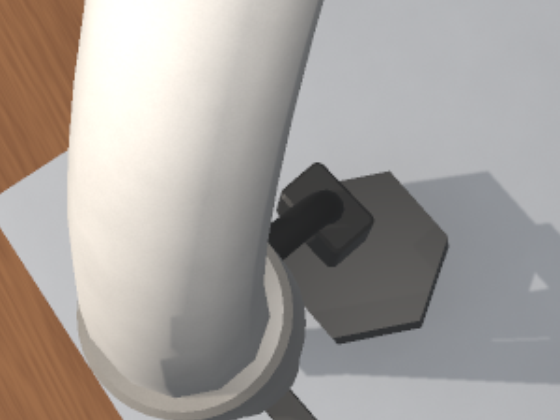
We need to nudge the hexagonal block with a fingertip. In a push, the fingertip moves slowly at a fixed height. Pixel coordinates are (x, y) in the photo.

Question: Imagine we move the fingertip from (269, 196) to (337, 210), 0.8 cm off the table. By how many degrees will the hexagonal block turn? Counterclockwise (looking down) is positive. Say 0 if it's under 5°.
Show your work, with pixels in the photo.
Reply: In the photo, it goes mostly right.
The center of mass is at (363, 259).
The push's line passes above the center of mass.
Pushing right, above the center of mass, turns it clockwise.
Answer: -21
